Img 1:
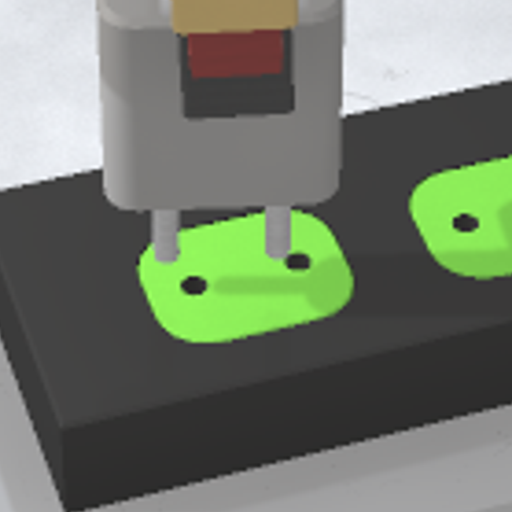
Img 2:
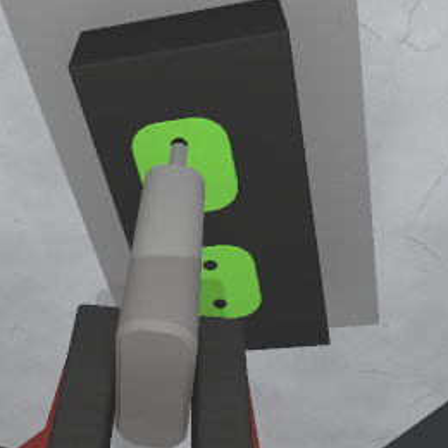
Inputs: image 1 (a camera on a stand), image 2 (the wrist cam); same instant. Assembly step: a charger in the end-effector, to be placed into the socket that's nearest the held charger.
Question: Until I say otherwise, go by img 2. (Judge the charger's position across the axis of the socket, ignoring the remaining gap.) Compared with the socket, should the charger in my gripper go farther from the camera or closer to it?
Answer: It should go farther from the camera.
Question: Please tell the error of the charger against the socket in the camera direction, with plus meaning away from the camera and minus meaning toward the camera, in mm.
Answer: -4.4 mm
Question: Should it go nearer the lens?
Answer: No
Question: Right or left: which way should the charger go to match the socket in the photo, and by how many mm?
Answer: Right, 2.4 mm
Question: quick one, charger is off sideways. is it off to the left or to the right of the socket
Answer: to the left
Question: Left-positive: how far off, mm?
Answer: 2.4 mm
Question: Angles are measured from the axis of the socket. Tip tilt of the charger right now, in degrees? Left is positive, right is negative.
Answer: -3°
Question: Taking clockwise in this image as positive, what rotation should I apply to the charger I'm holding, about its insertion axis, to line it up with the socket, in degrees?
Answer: -15°
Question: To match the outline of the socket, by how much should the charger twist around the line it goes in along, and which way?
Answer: Anticlockwise, 15°.
